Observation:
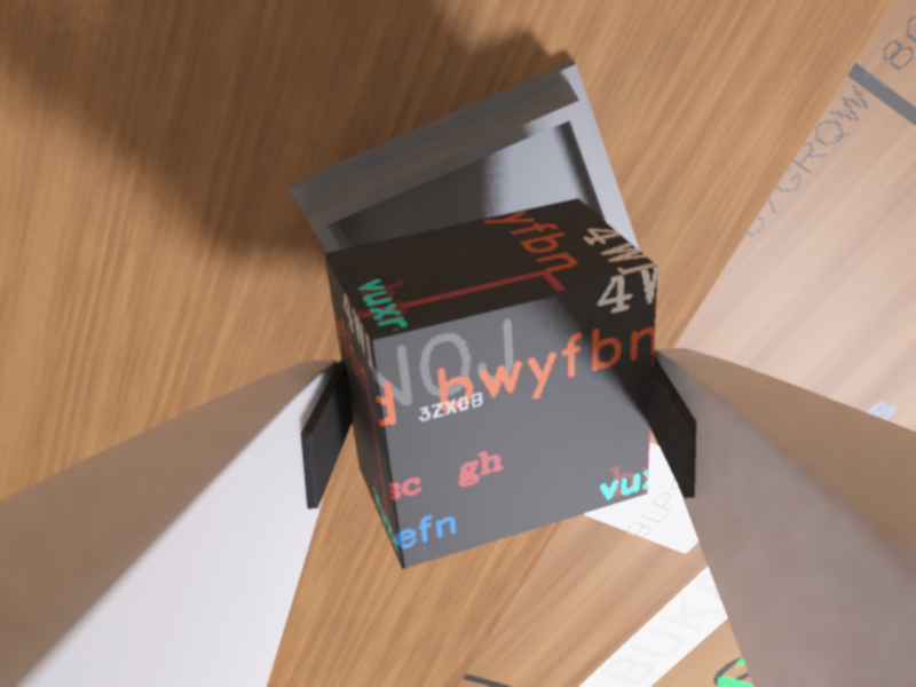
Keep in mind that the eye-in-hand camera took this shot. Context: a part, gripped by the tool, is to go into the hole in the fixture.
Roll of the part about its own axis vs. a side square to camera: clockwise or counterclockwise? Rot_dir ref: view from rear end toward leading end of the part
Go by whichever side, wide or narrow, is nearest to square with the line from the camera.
Clockwise
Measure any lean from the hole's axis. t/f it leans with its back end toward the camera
true
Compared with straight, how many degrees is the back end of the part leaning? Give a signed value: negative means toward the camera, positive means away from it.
-3°
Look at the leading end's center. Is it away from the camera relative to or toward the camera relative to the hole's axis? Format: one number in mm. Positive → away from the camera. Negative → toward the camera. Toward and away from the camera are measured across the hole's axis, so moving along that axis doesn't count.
1
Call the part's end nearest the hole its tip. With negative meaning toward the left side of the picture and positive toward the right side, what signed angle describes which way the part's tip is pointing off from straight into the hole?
-13°
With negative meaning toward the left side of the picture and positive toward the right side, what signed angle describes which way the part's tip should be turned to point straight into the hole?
+13°
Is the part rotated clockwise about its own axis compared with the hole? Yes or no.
Yes
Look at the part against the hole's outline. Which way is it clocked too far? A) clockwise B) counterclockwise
A
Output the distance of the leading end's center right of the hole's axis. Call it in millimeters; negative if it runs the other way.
-7
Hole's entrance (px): [493, 273]
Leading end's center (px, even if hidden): [463, 337]
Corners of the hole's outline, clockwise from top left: [327, 224], [569, 120], [640, 316], [429, 401]
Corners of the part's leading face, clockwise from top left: [326, 254], [574, 200], [576, 405], [361, 464]
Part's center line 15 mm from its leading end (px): [497, 386]
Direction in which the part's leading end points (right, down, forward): [-0.34, -0.49, 0.80]
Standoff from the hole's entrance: 13 mm
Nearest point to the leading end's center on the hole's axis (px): [506, 319]
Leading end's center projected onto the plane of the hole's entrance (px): [453, 290]
